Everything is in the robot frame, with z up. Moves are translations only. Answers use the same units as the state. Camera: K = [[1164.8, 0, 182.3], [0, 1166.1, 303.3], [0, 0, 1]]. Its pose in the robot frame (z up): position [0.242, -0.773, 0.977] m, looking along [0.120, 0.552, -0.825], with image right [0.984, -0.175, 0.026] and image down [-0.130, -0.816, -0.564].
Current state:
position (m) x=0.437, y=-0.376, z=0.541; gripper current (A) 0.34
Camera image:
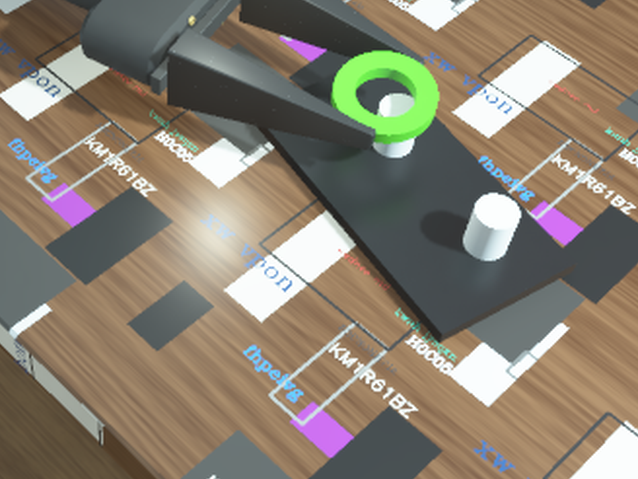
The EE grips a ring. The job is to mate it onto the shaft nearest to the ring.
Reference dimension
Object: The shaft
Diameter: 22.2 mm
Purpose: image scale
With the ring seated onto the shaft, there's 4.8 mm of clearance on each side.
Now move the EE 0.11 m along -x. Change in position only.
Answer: x=-0.110, y=0.000, z=0.000
